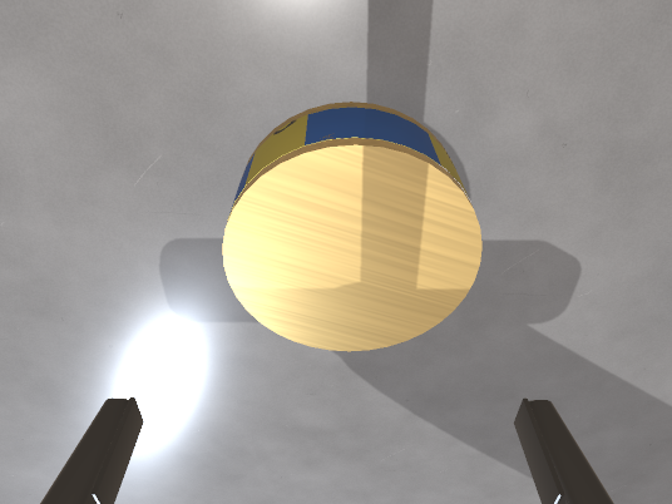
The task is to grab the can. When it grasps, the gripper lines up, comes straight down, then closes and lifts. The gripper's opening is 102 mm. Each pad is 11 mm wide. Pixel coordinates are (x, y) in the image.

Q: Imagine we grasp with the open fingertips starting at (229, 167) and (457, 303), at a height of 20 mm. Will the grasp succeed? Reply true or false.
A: true
